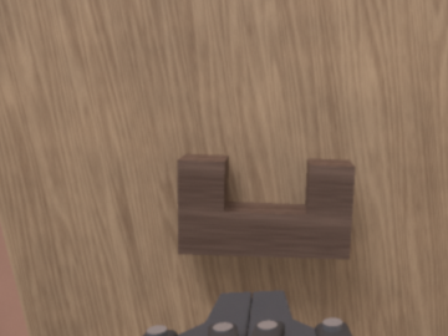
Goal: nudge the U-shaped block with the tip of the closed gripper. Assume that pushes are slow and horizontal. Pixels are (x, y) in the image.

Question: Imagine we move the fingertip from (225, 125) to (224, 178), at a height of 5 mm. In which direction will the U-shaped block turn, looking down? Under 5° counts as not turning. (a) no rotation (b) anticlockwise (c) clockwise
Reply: b
